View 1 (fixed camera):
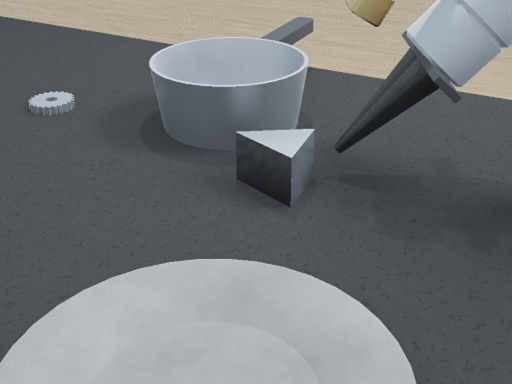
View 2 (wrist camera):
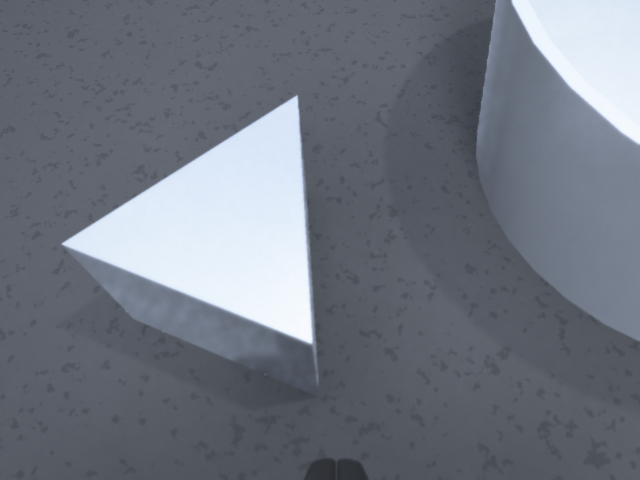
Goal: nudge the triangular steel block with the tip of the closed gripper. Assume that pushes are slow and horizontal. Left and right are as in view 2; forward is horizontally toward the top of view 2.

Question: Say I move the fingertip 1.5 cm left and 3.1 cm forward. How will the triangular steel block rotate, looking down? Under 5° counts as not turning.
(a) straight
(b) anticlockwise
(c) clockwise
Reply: b

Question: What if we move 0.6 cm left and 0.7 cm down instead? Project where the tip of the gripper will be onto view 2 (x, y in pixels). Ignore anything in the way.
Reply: (307, 473)

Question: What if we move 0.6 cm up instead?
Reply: (336, 464)
